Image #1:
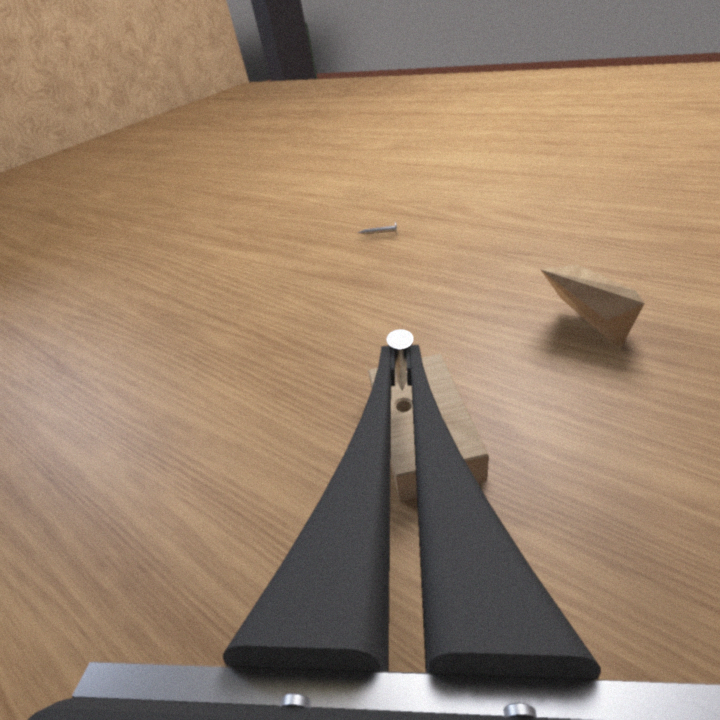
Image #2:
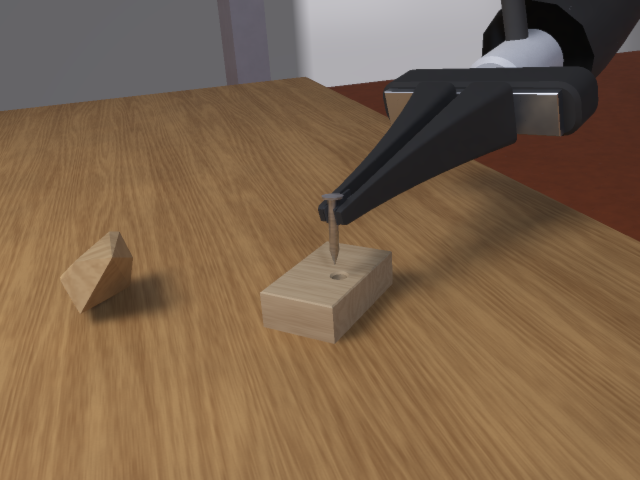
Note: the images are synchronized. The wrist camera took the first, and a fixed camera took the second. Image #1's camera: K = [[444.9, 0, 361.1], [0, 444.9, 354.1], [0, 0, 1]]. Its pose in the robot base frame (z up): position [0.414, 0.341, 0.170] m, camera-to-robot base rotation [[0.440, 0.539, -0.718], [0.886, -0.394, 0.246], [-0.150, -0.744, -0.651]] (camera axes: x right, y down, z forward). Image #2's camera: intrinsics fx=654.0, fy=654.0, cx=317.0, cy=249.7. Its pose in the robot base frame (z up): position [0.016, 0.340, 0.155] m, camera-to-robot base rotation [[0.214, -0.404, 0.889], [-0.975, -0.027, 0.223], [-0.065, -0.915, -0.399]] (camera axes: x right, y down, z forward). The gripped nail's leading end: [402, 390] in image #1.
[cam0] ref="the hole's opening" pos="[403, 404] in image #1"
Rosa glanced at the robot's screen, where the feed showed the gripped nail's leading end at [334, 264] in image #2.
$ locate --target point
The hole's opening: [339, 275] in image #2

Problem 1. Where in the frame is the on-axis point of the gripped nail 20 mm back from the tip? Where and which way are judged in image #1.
[400, 360]
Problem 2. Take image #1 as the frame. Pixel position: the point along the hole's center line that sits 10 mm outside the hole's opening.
[401, 389]
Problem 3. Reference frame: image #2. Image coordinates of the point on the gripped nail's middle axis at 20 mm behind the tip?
[333, 222]
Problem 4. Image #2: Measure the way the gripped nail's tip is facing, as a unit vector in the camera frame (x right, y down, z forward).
[0.04, 0.96, 0.29]
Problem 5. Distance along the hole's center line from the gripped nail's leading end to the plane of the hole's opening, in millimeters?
6.9 mm
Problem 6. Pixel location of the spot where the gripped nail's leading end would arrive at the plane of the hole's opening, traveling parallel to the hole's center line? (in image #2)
[335, 277]
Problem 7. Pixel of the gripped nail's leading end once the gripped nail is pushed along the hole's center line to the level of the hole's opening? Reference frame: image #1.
[403, 400]
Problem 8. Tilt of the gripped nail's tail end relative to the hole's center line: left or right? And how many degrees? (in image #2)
1° right
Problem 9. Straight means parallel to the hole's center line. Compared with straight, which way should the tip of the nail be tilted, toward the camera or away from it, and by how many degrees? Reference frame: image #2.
Away from the camera, 7°
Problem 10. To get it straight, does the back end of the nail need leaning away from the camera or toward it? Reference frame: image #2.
Toward the camera
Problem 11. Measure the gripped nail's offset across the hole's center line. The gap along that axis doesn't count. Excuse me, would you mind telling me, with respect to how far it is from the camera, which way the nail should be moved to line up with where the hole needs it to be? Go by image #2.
Farther from the camera
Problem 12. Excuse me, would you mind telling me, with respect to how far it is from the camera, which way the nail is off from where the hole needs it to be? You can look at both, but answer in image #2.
Too near the camera
